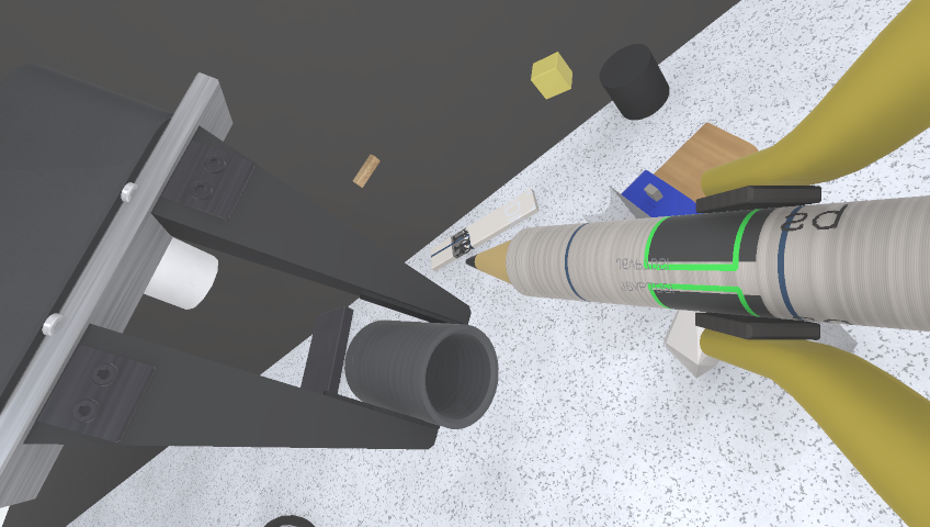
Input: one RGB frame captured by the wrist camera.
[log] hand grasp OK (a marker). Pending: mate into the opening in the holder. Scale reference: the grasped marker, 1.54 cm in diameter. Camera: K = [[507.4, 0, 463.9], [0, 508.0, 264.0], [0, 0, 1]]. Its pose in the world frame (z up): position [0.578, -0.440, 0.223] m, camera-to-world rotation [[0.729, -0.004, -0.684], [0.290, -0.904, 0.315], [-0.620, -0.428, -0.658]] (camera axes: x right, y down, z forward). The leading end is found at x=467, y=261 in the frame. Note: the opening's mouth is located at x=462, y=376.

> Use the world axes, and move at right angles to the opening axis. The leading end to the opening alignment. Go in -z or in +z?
-z
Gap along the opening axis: 0.3 mm
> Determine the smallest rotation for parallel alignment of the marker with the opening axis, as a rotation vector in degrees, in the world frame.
[-1, 4, 6]
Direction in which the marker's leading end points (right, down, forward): [-0.57, -0.01, 0.82]
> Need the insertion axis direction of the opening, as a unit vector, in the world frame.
[-0.99, 0.00, -0.11]
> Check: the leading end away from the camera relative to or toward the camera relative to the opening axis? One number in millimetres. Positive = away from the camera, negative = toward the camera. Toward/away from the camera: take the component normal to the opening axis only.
0.1
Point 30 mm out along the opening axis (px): x=553, y=392
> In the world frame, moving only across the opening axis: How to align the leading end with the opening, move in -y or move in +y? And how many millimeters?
-y, 28.0 mm
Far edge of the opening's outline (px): x=492, y=374
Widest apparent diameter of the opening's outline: 88 px
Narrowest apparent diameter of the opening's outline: 64 px
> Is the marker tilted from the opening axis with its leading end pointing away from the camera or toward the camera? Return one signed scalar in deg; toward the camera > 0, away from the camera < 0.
-6
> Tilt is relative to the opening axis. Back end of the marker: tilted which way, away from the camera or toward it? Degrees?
Toward the camera, 6°
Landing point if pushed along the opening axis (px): x=467, y=261
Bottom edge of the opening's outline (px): x=460, y=420
